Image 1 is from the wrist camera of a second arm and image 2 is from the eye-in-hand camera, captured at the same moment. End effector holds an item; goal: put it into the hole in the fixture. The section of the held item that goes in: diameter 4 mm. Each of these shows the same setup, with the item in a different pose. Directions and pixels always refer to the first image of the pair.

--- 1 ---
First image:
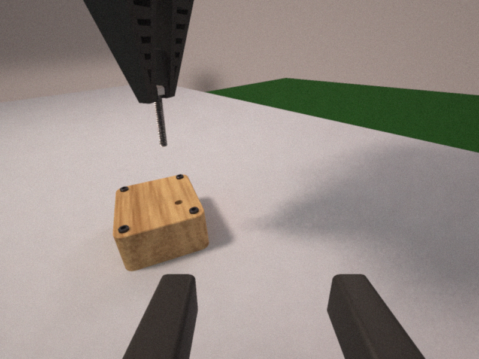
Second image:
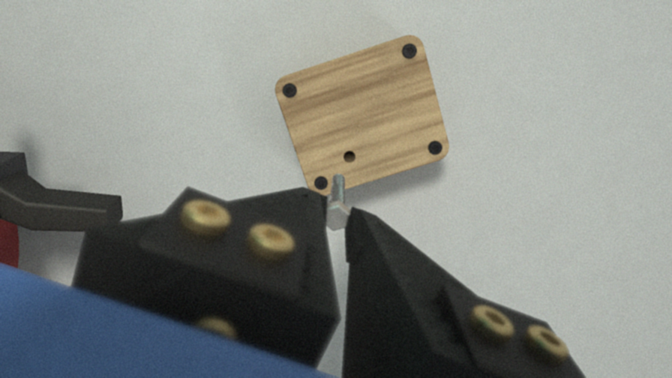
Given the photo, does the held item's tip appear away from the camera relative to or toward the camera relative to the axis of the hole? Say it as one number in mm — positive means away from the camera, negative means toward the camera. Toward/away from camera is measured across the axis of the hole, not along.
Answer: -3.7
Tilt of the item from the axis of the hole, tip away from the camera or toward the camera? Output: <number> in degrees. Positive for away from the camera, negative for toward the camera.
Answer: 3
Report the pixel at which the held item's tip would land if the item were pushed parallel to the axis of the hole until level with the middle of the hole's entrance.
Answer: (176, 206)
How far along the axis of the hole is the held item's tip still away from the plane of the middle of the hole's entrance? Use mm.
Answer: 36.8 mm

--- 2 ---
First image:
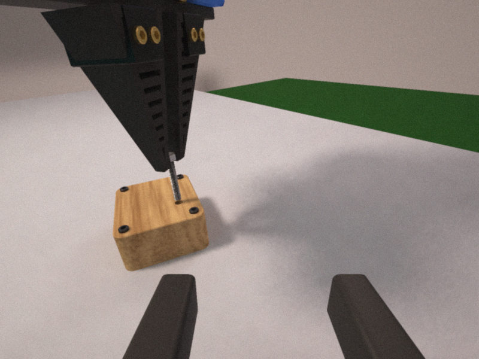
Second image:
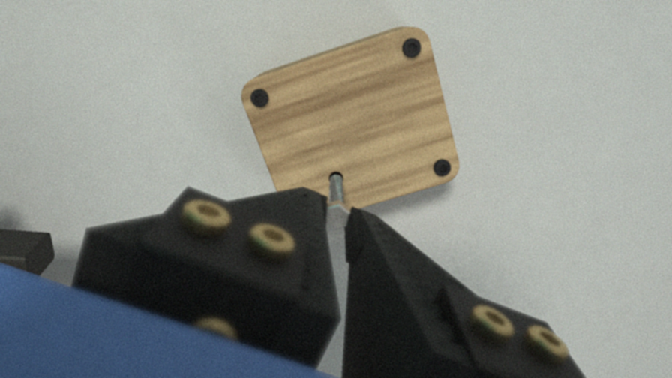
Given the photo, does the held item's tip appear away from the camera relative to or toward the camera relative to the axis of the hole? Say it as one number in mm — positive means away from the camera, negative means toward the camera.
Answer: 0.0
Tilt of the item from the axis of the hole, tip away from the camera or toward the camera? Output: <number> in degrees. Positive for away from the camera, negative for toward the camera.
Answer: 0
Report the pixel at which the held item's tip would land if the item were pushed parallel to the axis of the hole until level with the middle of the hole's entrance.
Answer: (178, 202)
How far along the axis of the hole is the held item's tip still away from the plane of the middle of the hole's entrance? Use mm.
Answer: 2.2 mm

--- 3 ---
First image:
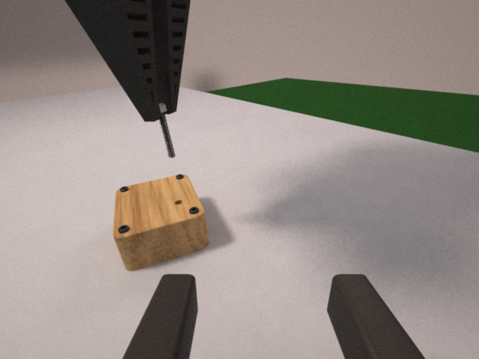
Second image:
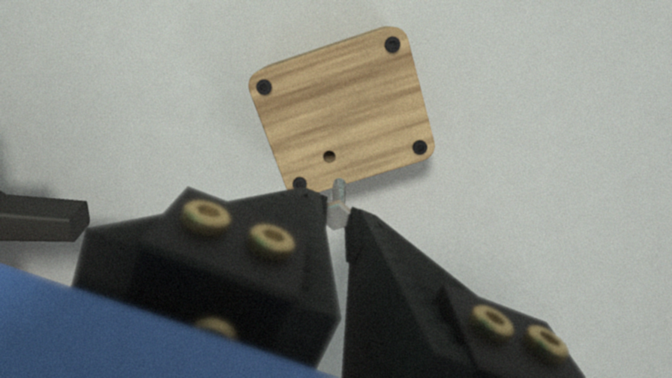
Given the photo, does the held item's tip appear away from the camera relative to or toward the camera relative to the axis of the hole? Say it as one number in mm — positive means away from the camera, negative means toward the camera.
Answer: 3.3
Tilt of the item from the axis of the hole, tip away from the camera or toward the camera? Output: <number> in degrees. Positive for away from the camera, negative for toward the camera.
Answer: 1
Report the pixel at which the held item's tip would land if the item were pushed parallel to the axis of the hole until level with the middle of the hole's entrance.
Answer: (180, 199)
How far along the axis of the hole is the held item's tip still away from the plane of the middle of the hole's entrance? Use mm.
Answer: 27.3 mm
